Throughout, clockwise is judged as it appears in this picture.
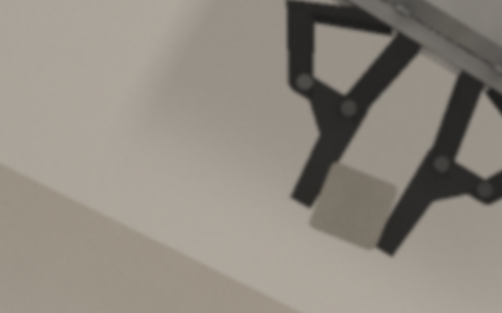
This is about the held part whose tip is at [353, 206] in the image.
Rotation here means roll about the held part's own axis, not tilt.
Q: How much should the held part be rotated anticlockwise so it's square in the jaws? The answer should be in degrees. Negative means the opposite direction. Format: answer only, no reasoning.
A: -9
